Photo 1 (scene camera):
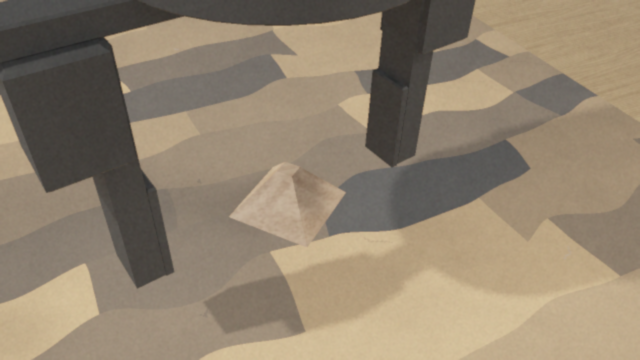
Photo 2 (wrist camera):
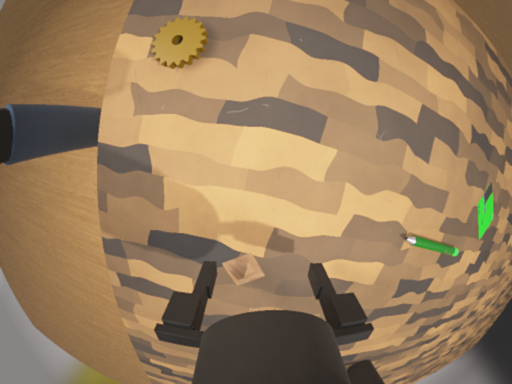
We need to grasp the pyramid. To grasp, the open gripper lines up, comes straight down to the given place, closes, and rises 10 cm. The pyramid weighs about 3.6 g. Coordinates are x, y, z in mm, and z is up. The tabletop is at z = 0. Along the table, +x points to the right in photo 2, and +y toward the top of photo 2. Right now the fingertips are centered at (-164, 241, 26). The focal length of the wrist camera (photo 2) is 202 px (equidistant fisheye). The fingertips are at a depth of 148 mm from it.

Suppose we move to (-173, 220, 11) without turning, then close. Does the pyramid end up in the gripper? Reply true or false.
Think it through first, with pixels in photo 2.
Open fingertips: (212, 275) and (292, 277)
Their height above the table: 11 mm
Way in: clear.
The fingers overlap it by 5 mm from their tips.
They meet a corner or a slope.
That's too steep for friction to hold.
Answer: false

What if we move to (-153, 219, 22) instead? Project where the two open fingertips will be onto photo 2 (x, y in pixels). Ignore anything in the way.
(233, 285) and (316, 285)

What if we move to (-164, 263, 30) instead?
(213, 246) and (313, 248)

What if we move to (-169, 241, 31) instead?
(210, 270) and (304, 273)

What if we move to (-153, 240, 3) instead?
(234, 253) and (315, 253)

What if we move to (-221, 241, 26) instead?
(152, 262) and (236, 271)

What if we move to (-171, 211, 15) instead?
(214, 285) and (294, 287)
